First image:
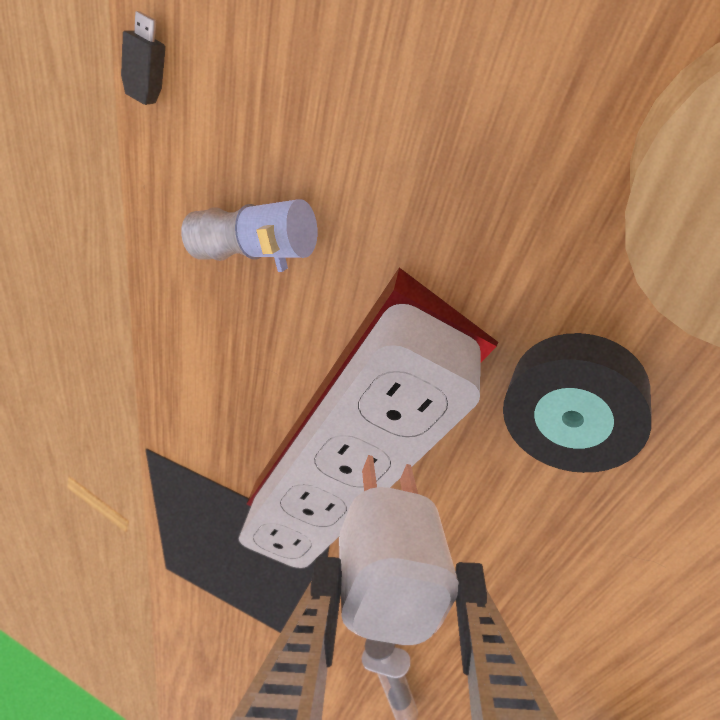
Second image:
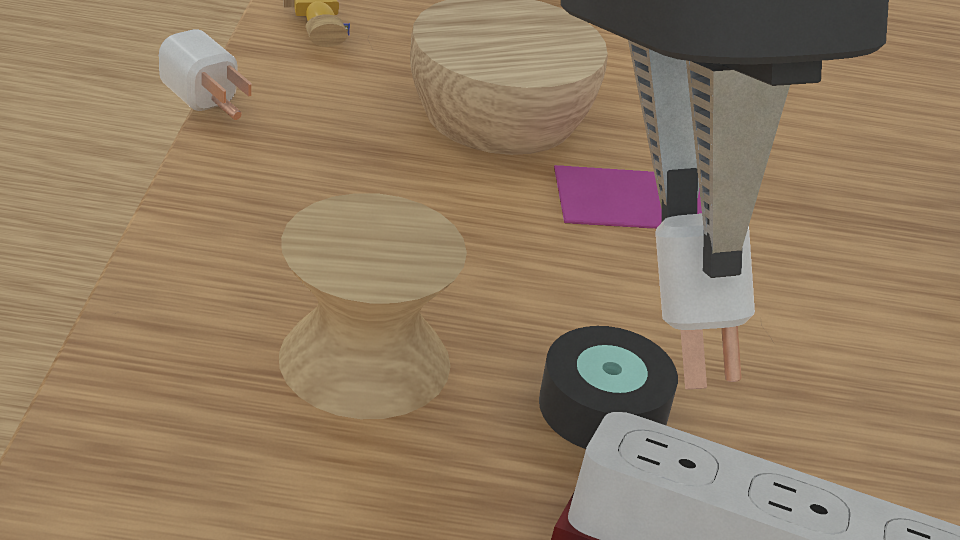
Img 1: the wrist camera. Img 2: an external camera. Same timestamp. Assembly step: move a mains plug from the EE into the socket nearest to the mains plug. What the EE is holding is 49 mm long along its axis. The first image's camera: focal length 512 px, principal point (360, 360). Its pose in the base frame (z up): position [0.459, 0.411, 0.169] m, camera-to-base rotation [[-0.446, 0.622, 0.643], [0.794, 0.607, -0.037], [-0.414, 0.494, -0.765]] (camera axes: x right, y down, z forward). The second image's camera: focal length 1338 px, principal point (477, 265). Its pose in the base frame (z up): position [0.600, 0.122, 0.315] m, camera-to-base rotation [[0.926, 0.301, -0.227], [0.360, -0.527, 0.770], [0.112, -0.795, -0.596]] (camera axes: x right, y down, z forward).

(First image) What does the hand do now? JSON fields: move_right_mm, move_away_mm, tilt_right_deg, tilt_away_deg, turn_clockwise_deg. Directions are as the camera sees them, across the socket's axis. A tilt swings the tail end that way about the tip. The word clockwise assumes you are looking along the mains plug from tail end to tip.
{"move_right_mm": 2.5, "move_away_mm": -5.5, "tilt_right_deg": -12, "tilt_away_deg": 17, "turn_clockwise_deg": 10}
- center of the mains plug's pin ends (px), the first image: (381, 479)
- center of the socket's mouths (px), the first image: (401, 405)
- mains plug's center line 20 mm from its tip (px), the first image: (387, 524)
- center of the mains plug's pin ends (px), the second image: (713, 381)
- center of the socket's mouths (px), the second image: (668, 457)
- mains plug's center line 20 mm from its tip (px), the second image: (708, 315)
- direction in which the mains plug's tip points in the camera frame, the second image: [0.11, 0.98, 0.19]
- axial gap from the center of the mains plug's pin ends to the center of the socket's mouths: 29 mm
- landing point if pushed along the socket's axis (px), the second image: (687, 464)
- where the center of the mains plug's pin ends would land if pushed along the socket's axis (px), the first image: (393, 415)
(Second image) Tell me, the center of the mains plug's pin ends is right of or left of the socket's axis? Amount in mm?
6 mm right
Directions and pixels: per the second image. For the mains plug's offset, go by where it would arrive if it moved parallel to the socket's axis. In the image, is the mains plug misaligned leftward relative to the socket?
No
